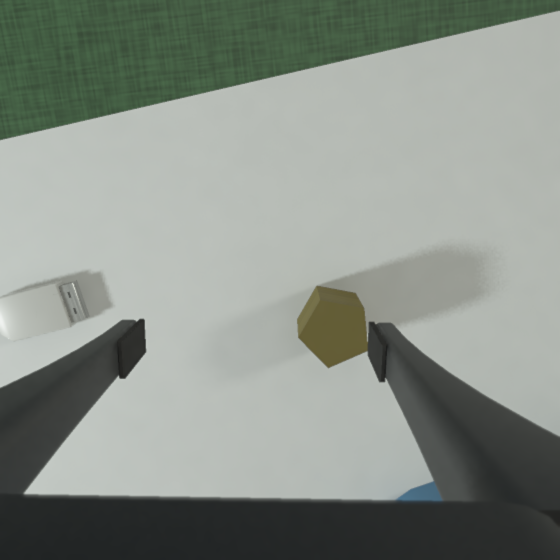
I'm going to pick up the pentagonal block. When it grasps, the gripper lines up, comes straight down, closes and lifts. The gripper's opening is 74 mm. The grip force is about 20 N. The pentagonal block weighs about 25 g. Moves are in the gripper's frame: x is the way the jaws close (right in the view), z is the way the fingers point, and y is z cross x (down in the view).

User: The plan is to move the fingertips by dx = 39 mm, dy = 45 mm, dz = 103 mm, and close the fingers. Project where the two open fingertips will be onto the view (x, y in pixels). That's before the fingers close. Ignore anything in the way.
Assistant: (272, 353) and (406, 355)

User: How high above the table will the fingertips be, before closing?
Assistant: 10 mm

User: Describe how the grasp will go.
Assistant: It slips out as the fingers close.

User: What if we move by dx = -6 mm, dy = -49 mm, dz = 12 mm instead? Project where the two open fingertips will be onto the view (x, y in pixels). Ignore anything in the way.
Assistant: (132, 186) and (351, 188)

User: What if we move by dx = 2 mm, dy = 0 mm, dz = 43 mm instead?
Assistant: (179, 302) and (357, 304)

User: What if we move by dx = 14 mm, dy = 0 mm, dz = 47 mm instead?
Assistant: (209, 300) and (383, 302)

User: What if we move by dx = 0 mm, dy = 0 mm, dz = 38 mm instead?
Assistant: (171, 305) and (353, 307)
